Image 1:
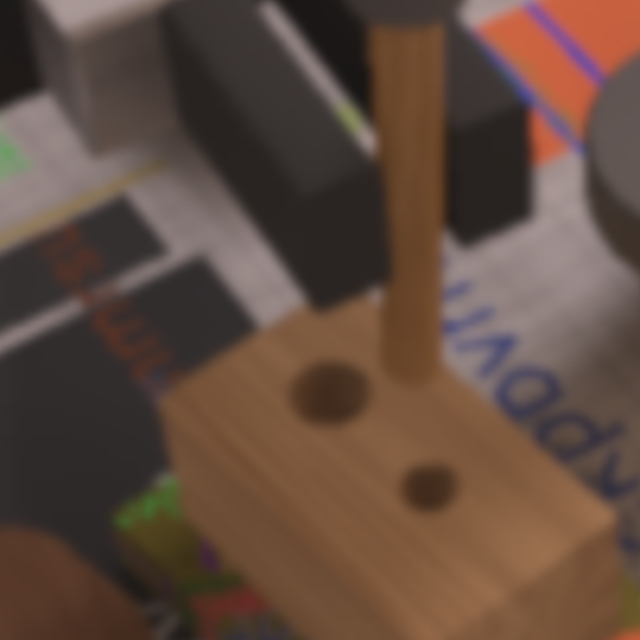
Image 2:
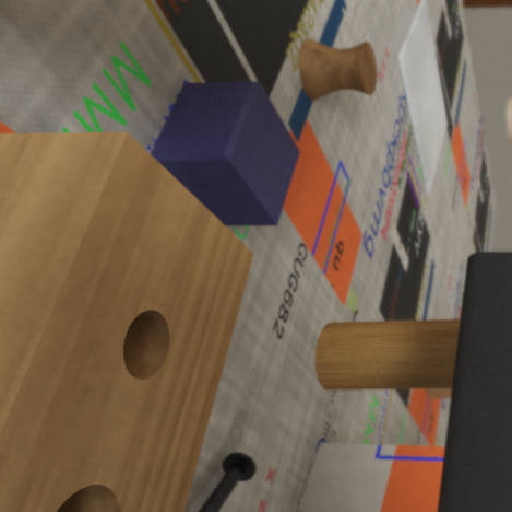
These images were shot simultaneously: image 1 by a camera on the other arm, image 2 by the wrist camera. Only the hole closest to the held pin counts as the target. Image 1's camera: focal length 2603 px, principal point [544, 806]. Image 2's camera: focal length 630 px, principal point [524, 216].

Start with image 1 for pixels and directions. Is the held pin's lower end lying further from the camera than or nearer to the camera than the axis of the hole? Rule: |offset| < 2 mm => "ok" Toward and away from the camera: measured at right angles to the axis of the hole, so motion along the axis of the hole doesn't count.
ok
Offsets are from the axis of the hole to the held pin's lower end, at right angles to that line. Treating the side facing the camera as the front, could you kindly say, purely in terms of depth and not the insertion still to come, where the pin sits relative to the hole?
Behind it
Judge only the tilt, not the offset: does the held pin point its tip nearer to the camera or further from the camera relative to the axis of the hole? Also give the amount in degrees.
nearer, 1°
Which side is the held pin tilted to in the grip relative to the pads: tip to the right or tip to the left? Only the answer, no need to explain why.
left
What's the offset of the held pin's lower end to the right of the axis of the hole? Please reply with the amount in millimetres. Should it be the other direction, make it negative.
-0.5
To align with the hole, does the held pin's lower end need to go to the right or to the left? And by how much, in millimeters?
right, 0.5 mm
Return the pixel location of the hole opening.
[429, 487]
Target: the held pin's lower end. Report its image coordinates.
[412, 363]
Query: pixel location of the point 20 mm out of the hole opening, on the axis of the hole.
[418, 381]
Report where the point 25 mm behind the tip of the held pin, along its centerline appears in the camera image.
[409, 207]
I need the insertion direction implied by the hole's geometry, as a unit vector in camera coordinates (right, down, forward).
[0.03, 0.53, 0.84]
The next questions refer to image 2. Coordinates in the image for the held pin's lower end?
[330, 355]
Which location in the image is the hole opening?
[147, 344]
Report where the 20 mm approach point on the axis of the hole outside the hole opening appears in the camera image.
[310, 347]
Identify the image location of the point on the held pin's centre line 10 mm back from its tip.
[414, 354]
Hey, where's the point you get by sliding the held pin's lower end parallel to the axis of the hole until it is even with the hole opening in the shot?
[144, 351]
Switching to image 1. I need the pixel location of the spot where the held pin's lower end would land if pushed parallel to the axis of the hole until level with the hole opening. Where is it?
[425, 482]
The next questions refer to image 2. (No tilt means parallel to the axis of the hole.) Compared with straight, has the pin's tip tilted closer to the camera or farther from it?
Farther from the camera.
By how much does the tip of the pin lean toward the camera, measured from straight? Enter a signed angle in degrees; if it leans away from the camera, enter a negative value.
-3°
